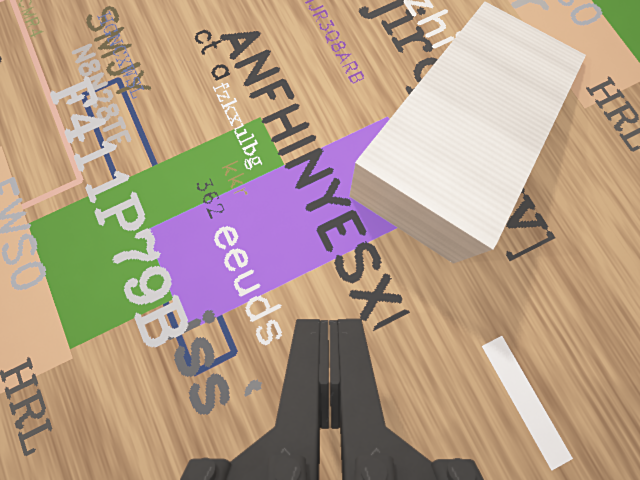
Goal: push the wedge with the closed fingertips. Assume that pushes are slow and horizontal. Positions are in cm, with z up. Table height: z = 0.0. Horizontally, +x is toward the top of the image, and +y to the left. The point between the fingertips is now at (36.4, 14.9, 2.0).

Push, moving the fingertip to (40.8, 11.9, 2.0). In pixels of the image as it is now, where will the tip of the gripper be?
(422, 199)

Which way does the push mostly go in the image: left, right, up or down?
up

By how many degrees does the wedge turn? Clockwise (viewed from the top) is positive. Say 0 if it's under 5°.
0

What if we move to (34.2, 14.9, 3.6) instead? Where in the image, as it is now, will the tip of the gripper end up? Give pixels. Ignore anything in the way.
(329, 441)
